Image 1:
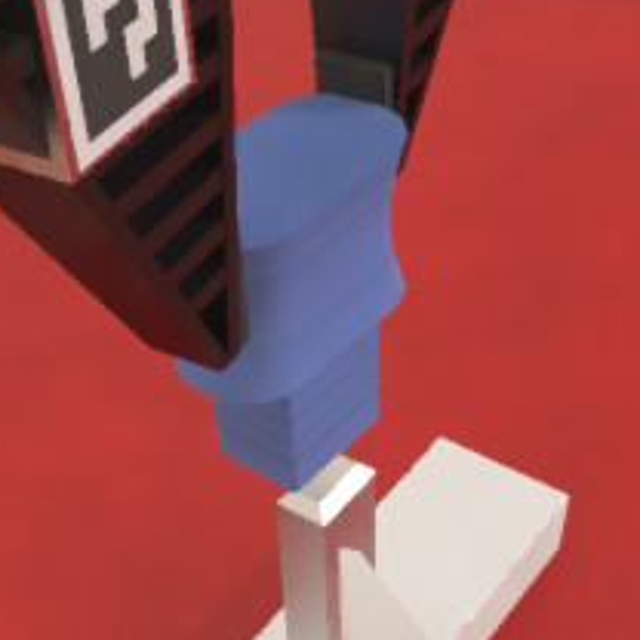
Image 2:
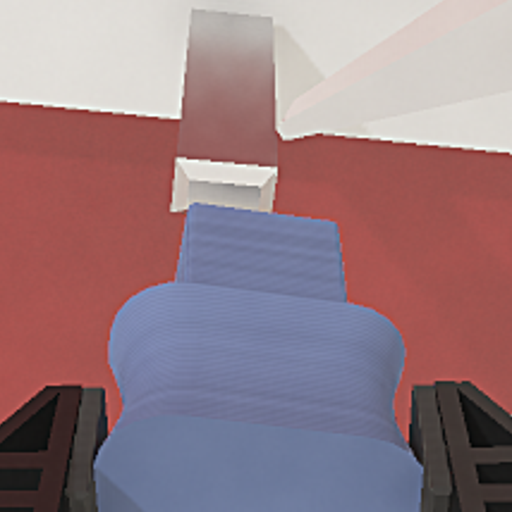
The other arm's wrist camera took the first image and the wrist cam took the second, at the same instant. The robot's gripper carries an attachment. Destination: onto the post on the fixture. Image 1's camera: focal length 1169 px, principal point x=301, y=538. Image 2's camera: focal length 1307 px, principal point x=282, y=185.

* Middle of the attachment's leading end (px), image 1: x=300, y=434
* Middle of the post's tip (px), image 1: x=326, y=477
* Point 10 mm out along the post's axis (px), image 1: x=324, y=428
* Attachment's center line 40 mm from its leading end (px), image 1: x=282, y=184
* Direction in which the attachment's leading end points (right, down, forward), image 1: [0.05, 0.65, 0.76]
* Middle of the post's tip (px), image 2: x=223, y=198
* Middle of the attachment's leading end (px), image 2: x=255, y=256
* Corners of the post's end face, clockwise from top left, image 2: x=189, y=179, x=261, y=186, x=257, y=216, x=185, y=209
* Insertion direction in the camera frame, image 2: [-0.02, -0.52, 0.86]
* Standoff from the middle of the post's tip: 11.9 mm
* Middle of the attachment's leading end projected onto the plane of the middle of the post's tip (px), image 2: x=255, y=207
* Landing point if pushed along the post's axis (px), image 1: x=303, y=491
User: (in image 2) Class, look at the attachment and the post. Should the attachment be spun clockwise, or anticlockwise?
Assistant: anticlockwise
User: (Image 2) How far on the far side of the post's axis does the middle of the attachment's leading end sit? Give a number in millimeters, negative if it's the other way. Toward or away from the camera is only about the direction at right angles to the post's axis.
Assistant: 1.5
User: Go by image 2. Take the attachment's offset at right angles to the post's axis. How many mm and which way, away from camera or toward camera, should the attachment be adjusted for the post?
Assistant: 1.5 mm toward the camera.
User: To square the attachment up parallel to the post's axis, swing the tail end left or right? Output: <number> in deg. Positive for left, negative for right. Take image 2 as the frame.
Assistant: 1
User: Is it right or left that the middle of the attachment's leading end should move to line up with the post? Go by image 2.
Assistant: Left
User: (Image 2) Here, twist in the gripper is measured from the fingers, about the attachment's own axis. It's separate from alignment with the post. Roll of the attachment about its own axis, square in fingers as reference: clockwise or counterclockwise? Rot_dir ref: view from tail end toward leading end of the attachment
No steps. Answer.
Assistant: Clockwise
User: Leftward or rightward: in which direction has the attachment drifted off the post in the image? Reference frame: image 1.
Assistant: Leftward
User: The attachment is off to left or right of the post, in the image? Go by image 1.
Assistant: Left
